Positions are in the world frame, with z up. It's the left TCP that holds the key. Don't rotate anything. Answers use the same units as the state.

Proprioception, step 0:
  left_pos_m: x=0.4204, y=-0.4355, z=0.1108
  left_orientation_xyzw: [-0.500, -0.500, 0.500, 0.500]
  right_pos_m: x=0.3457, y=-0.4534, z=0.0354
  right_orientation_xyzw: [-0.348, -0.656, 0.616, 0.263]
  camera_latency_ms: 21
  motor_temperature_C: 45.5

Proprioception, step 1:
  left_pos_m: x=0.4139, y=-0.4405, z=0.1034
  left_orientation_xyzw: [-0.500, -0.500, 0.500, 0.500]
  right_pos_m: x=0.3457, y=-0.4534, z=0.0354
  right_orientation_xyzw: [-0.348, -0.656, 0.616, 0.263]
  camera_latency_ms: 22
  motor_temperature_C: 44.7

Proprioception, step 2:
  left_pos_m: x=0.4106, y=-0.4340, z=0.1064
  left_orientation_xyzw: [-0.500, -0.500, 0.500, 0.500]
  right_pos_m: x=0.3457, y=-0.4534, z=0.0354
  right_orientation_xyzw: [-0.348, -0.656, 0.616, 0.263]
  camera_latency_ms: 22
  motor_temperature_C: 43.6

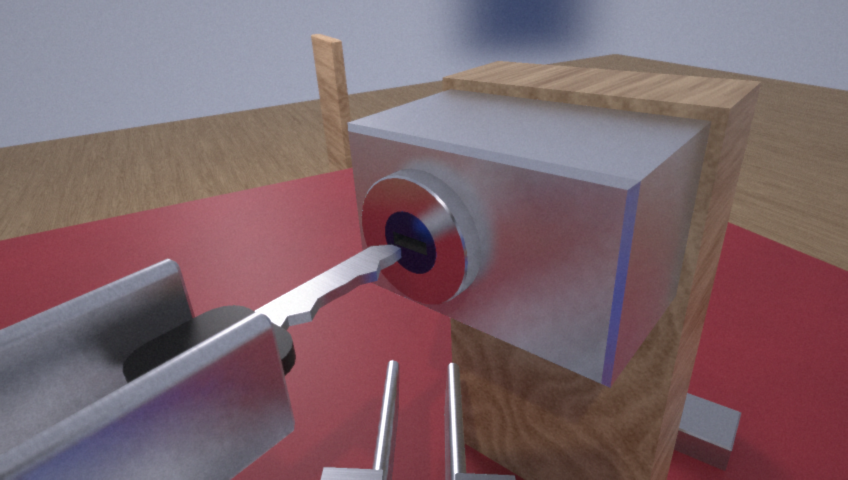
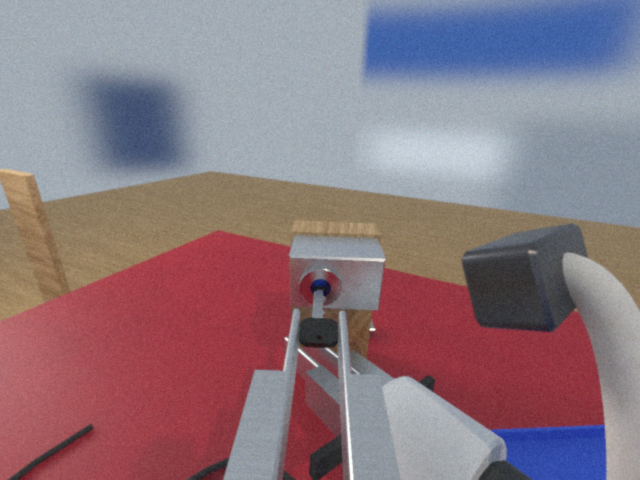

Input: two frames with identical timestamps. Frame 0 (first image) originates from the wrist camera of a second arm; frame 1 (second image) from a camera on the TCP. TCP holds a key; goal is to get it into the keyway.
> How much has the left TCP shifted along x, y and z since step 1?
x=-0.0033, y=0.0065, z=0.0030

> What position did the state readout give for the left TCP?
x=0.4106, y=-0.4340, z=0.1064

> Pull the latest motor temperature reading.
43.6 C
